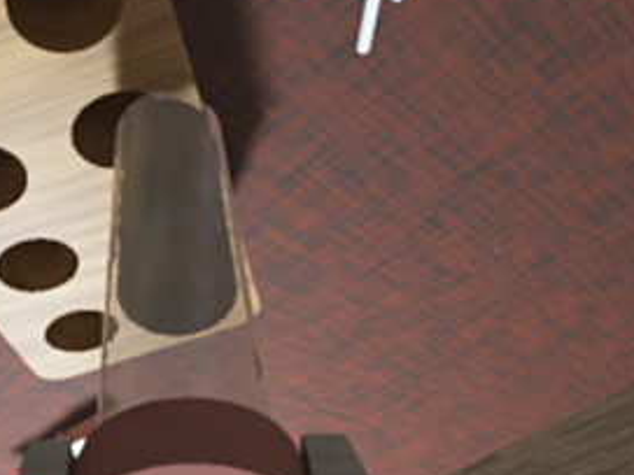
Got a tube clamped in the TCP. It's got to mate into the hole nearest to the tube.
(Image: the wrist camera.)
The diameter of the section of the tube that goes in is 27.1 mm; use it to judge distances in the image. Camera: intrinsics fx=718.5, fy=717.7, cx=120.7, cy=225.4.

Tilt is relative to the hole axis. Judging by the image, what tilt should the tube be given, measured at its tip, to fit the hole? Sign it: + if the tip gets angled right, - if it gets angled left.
-7°

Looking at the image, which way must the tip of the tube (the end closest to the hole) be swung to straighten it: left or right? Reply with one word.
left

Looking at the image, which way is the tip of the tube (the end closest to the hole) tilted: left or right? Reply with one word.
right

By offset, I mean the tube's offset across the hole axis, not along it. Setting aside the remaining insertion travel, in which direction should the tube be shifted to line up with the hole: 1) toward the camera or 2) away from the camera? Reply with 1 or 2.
2

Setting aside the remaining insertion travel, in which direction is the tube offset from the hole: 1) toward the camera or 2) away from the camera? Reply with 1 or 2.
1

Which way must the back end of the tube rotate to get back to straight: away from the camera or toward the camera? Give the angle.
Away from the camera, 14°

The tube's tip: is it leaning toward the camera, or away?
away

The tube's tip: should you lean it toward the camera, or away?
toward

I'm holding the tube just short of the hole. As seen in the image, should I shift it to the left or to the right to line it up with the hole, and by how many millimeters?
To the left, 12 mm

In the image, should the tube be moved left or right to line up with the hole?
Left

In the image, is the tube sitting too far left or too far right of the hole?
Right
